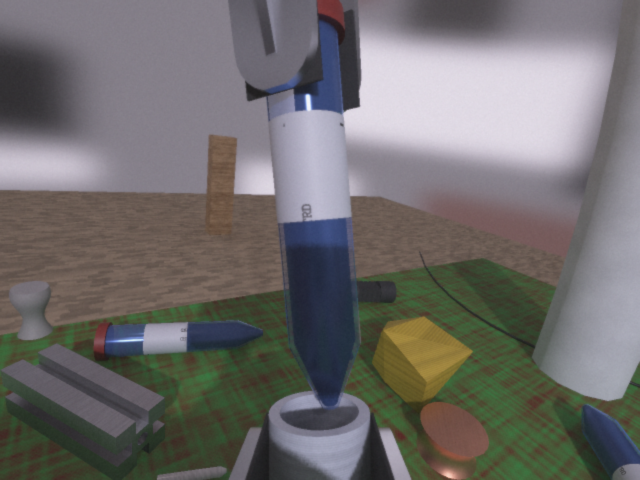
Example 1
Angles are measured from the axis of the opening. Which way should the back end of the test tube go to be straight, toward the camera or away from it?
Away from the camera, by 6°.
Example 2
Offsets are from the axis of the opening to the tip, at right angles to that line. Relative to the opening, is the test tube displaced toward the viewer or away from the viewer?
Away from the viewer
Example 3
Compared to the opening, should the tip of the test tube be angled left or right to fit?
Left.
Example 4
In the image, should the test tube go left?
Yes
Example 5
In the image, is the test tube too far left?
No
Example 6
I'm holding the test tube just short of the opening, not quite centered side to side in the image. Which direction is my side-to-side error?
Rightward.
